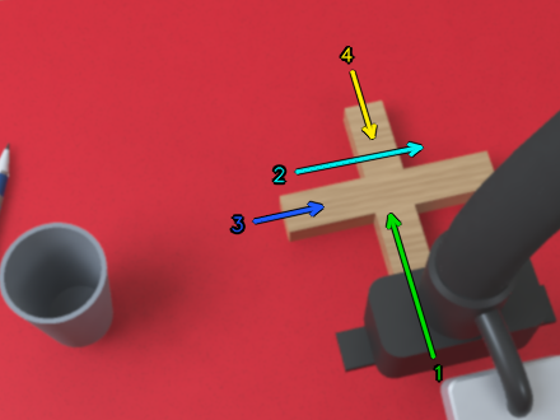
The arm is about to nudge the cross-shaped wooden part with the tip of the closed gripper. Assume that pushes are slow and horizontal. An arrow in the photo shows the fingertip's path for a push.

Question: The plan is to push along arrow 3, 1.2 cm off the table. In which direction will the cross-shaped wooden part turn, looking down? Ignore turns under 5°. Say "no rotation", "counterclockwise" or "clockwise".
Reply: no rotation
